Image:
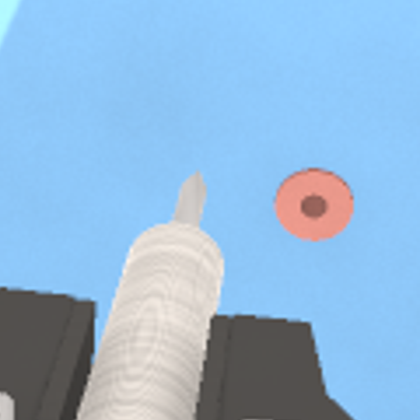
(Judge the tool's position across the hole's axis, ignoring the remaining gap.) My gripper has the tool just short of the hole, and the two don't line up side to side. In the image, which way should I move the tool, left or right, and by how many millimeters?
Right, 18.7 mm
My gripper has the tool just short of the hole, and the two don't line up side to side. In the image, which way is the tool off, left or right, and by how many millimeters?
Left, 18.7 mm
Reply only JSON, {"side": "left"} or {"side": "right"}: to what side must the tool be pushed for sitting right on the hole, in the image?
{"side": "right"}
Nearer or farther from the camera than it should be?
nearer
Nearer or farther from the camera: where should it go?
farther
